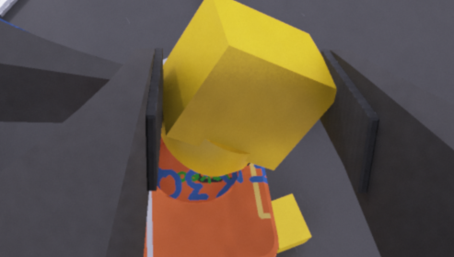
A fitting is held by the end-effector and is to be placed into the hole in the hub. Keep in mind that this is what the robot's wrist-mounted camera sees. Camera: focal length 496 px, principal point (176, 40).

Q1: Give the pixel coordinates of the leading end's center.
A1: (197, 142)
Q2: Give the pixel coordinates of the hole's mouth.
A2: (194, 157)
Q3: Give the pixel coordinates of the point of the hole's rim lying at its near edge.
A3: (192, 201)
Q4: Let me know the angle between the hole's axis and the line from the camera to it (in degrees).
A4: 31°
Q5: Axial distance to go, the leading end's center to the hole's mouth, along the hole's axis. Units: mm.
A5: 15 mm
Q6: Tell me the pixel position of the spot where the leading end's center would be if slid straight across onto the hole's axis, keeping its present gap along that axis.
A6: (195, 129)
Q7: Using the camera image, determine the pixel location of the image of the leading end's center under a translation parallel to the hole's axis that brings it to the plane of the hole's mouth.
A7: (195, 169)
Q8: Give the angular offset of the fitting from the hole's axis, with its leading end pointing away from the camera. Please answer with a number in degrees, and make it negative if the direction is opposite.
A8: -17
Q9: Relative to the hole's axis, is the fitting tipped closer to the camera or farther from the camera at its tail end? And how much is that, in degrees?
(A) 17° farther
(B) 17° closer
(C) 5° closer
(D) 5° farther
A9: A
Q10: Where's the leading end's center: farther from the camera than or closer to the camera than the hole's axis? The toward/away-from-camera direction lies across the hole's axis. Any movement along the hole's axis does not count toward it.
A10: Closer
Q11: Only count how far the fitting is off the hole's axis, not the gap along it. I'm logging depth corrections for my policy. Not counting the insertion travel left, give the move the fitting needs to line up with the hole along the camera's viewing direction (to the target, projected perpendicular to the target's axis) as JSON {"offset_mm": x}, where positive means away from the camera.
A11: {"offset_mm": 4}
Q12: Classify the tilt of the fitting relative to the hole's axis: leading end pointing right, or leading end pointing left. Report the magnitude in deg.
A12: Left, 28°
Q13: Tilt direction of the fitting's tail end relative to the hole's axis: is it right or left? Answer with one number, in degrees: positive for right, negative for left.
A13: 28
